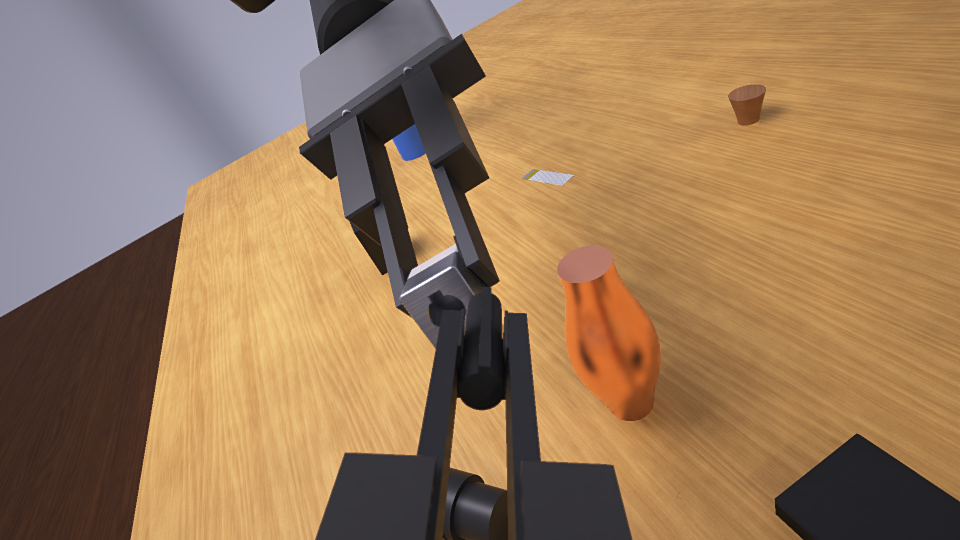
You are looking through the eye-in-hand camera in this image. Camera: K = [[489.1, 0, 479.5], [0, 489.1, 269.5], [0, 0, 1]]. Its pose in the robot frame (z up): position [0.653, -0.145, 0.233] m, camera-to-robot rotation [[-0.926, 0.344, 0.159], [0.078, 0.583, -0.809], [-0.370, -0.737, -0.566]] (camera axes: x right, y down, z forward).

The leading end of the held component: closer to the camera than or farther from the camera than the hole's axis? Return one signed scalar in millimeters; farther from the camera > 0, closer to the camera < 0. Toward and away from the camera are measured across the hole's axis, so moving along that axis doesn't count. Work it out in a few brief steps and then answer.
Tip at (484, 306), hole at (447, 312)
Gap along the axis ≈ 3.6 mm
Pushed straight in, it lands at (485, 301)
Its miss has a component of 15.3 px closer to the camera
Scale that way ≈ 2.95 px/mm
Offset = 15.3 / 2.95 = 5.2 mm
Final answer: -5.2
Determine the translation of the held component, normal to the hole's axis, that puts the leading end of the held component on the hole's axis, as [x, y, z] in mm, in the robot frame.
[12.3, -0.3, 0.9]
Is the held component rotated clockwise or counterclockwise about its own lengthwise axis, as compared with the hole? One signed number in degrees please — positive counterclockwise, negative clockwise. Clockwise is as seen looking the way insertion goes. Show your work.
Across its tip, its midline runs from (468, 305) to (501, 308)
Matched to the hole, that would run from (470, 314) to (499, 299)
So it's rolled about 38° clockwise
Final answer: -38
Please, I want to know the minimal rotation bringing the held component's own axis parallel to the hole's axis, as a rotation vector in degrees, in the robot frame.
[0, 0, 0]
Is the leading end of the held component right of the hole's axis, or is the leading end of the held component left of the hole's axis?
Right
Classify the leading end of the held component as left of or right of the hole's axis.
Right
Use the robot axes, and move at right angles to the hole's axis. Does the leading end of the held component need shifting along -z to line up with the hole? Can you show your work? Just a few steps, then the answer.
Move right ≈ -11.2 mm, along [-0.87, 0.13, -0.47]
Move farther from the camera ≈ 5.2 mm, along [0.49, 0.24, -0.84]
z: -11.2 × -0.47 + 5.2 × -0.84 = 0.9 mm
Final answer: No
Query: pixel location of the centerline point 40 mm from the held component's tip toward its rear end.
(481, 384)
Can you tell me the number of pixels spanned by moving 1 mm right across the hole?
3.2
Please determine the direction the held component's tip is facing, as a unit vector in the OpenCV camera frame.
[0.03, -0.36, 0.93]
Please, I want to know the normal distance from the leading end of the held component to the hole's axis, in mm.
12.3 mm
